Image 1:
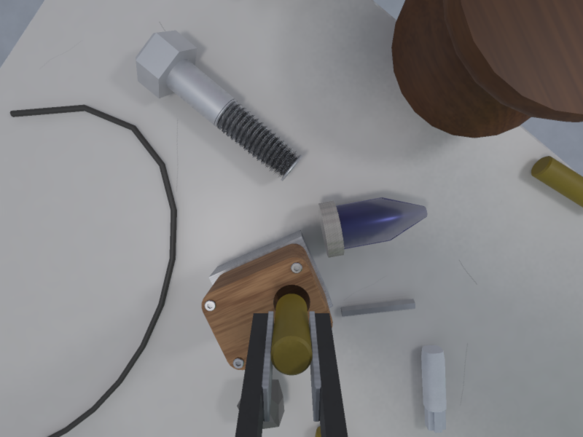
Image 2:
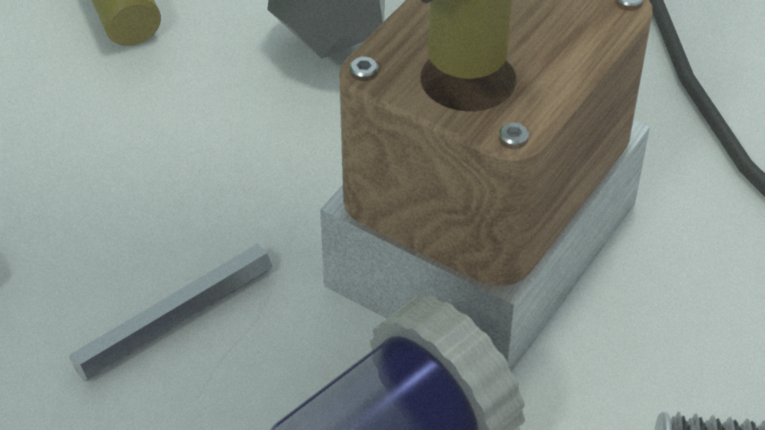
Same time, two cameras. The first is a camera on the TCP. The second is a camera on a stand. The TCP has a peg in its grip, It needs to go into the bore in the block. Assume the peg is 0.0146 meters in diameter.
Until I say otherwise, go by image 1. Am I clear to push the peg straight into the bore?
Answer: Yes. It's lined up and straight, so slide it straight in.
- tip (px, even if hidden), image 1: (291, 307)
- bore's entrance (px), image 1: (291, 302)
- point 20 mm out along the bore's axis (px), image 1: (291, 318)
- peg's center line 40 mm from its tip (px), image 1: (291, 347)
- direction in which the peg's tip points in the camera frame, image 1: [0.00, -0.12, 0.99]
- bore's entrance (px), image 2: (468, 78)
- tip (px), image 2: (467, 55)
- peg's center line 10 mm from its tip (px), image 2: (469, 13)
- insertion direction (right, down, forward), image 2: [0.00, 0.67, 0.74]
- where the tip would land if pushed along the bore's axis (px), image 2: (466, 75)
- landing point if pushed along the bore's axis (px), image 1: (291, 304)
